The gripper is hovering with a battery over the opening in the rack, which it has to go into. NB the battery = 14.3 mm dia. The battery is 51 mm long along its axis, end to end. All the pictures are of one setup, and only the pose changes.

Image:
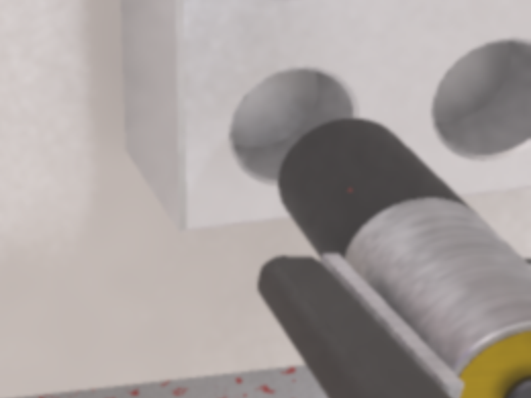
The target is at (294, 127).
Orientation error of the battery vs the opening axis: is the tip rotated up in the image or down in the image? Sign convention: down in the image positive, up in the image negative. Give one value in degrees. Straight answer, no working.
0
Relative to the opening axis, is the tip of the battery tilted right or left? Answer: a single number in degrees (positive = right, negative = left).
3
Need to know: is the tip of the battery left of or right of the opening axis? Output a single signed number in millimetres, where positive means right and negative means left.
-1.4
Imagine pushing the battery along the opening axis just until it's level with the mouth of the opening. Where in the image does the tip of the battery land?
(284, 119)
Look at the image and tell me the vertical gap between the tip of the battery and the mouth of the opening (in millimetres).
19.4

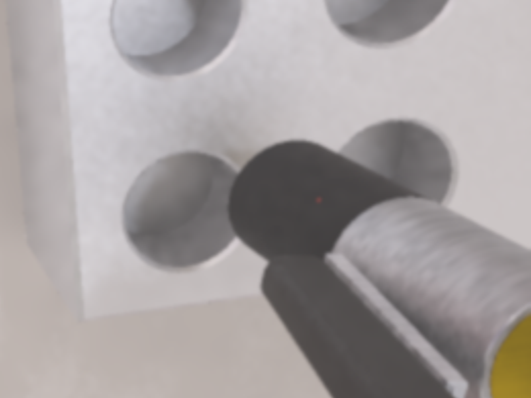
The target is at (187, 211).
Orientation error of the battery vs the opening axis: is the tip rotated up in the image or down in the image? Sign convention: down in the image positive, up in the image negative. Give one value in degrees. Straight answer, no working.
1
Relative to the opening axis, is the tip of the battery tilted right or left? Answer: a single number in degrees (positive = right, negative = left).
-4
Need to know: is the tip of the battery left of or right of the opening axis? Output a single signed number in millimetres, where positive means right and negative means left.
7.6
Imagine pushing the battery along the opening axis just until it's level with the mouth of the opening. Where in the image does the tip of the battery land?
(253, 172)
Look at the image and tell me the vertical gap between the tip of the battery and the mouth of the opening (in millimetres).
10.6

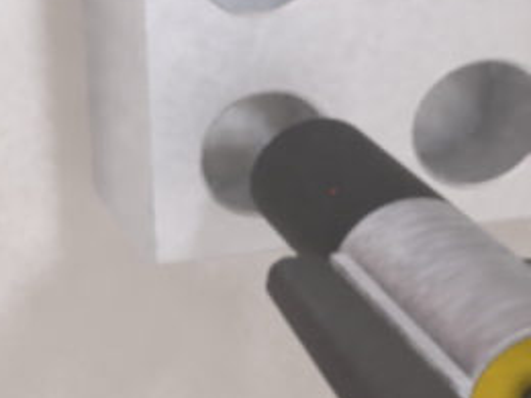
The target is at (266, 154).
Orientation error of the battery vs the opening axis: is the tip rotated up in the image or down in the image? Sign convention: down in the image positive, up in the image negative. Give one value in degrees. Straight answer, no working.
-4
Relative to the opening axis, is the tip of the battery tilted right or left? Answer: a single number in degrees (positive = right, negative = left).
-2
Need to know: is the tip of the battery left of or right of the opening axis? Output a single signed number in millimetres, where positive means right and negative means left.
2.2
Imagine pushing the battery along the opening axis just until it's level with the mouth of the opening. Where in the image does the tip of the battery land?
(285, 154)
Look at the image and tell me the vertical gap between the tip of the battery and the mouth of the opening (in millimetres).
8.3

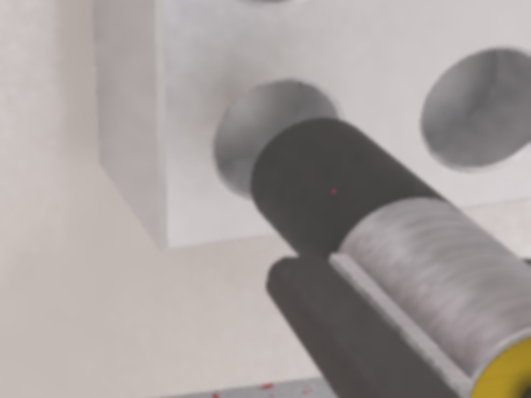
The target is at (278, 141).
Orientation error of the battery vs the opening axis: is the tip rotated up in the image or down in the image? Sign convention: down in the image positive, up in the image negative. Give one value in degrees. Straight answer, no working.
0
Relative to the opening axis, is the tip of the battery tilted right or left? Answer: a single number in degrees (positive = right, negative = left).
0
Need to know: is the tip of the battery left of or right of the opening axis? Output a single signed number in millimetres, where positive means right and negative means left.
-0.3
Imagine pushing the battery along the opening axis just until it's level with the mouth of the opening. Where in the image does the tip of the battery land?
(276, 141)
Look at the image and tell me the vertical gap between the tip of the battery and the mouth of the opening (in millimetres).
11.0

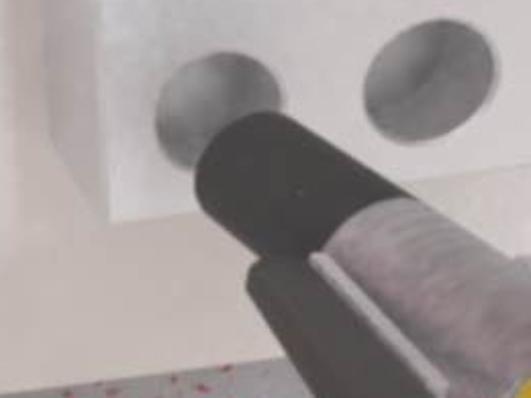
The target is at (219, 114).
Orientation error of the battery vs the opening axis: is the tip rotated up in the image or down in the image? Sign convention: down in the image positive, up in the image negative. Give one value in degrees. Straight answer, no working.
-2
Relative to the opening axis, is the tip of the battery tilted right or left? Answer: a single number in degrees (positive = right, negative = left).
-12
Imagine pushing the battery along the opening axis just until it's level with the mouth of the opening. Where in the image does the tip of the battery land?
(217, 133)
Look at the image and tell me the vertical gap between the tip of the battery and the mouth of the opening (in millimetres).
11.5
